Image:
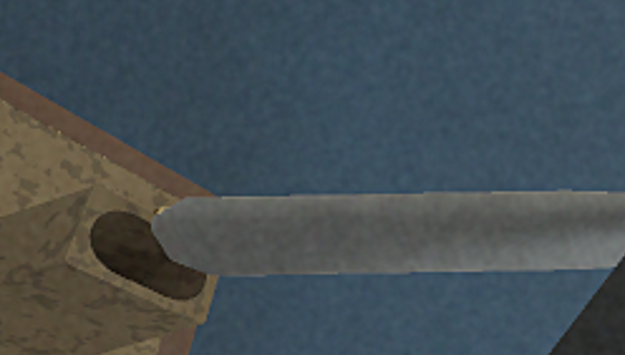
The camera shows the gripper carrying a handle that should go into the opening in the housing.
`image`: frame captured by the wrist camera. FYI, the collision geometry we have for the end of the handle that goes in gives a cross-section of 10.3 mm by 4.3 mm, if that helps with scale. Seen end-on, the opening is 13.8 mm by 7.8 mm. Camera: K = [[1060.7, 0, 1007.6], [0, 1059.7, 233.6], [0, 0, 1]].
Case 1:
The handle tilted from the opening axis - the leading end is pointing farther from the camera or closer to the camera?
closer
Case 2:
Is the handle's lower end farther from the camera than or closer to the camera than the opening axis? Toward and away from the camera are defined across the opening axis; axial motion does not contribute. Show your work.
Leading end at (167, 237), opening at (151, 256)
Gap along the axis ≈ 1.0 mm
Pushed straight in, it lands at (160, 240)
Its miss has a component of 16.0 px farther from the camera
Scale that way ≈ 7.79 px/mm
Offset = 16.0 / 7.79 = 2.1 mm
=> farther
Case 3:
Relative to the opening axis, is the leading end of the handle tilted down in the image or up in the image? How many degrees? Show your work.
Leading end at (167, 237)
50 mm back along its center line: (594, 230)
If it were straight, that would be at (547, 116)
The difference has a component of 124.7 px down in the image
At about 9.07 px/mm, that's 124.7 / 9.07 = 13.7 mm
Its tail end leans asin(13.7 / 50) = 16° that way, so its leading end points up in the image
=> up, 16 degrees
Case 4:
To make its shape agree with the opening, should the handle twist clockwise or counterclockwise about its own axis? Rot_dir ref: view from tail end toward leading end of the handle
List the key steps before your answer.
Across its leading end, its midline runs from (154, 216) to (180, 258)
Matched to the opening, that would run from (149, 224) to (185, 251)
So it's rolled about 21° clockwise
=> counterclockwise
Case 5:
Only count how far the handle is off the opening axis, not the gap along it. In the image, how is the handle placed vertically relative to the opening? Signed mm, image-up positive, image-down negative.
+1.4 mm
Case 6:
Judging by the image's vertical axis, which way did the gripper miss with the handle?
Up
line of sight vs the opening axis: 44 degrees
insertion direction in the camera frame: [-0.95, 0.26, 0.16]
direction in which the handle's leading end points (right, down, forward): [-1.00, 0.02, 0.02]
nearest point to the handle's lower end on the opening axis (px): (158, 254)
